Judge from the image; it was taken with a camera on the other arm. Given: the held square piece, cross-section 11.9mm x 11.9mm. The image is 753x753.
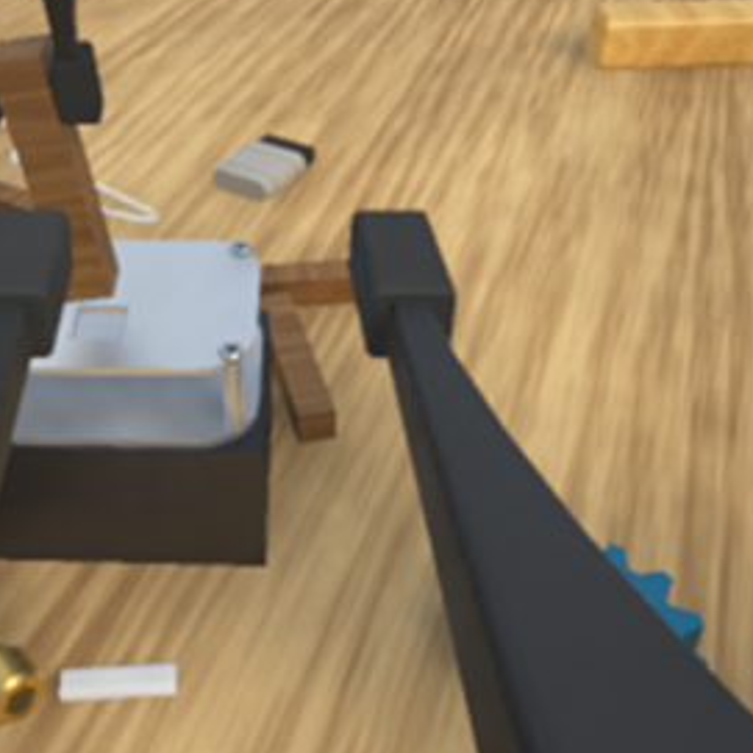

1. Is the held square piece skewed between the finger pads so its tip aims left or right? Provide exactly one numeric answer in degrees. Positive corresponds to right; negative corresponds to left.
8
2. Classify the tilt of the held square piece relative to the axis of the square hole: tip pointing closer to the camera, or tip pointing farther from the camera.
Closer
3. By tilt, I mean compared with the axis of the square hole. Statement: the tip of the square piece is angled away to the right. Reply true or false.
true
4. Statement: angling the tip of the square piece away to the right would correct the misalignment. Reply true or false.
false
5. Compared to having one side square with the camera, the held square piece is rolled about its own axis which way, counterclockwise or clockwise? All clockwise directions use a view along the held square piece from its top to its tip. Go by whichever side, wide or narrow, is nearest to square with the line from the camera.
Clockwise
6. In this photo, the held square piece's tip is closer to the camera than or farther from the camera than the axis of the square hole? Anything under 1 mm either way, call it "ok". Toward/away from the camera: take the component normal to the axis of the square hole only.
ok
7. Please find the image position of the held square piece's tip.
[93, 286]
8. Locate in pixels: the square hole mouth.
[99, 322]
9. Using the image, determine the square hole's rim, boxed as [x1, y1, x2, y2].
[69, 307, 127, 337]
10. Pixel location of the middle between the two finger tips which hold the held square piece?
[34, 114]
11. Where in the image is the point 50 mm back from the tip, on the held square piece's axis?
[36, 103]
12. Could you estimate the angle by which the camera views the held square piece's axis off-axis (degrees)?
57°
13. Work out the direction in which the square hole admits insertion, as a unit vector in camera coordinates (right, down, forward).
[0.05, 0.82, 0.57]
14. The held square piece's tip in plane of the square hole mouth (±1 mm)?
No
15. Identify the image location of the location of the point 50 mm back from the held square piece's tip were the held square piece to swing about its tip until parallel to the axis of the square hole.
[66, 101]
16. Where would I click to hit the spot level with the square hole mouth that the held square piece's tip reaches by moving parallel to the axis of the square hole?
[98, 322]
